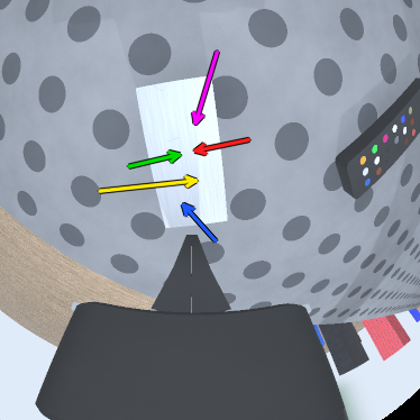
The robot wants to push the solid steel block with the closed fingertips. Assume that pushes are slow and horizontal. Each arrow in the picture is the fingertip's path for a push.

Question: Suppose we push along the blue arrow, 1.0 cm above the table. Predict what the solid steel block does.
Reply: It slides, and turns clockwise by about 10° (seen from above).
